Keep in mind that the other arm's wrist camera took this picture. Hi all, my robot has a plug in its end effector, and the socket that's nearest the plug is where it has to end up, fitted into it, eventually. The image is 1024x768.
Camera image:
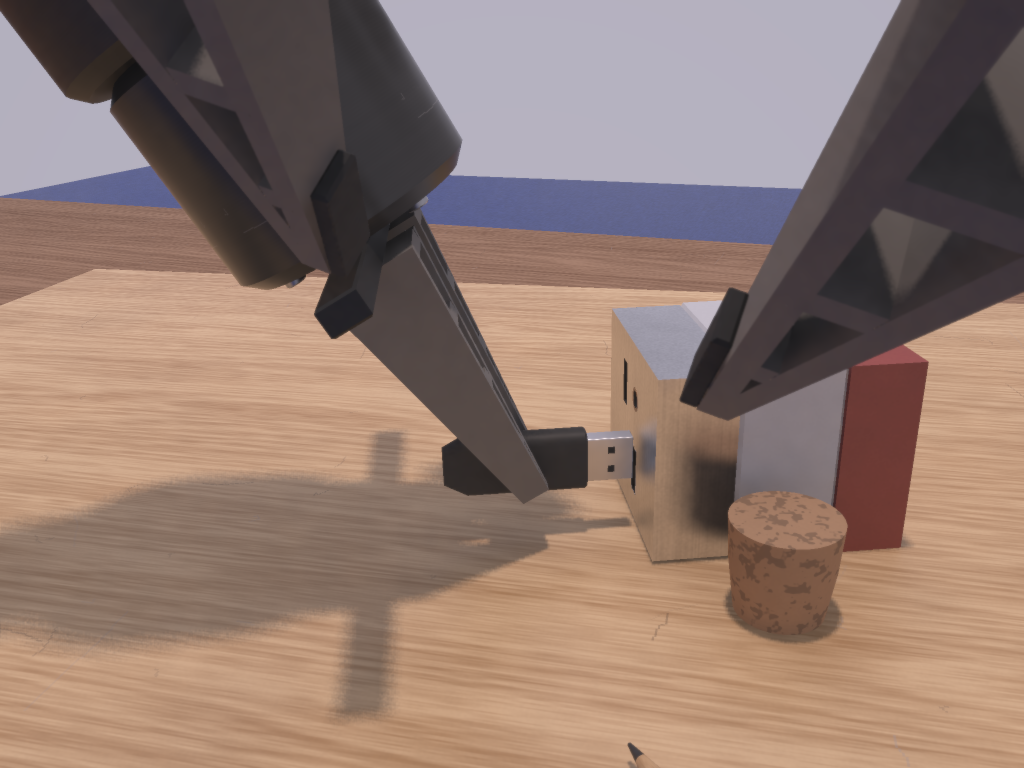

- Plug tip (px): [631, 454]
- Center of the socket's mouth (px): [633, 469]
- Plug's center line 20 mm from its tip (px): [555, 459]
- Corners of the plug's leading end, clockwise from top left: [629, 429], [633, 436], [632, 478], [629, 470]
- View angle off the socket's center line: 79°
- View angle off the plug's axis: 79°
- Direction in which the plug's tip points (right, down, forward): [1.00, -0.06, 0.07]
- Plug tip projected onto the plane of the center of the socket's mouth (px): [636, 453]
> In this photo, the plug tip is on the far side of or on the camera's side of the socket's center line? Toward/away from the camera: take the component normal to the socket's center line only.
Camera's side
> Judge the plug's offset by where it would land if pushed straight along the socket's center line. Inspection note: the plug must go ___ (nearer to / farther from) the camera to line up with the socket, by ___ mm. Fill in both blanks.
Farther from, 4.8 mm
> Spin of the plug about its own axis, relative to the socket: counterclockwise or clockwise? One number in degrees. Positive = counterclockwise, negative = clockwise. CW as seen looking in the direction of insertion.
0
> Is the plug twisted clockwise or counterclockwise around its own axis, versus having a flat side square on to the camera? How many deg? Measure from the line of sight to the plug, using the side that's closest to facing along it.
Clockwise, 27°
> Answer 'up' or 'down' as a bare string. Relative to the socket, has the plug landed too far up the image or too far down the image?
up
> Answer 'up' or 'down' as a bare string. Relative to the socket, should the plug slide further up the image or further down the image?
down
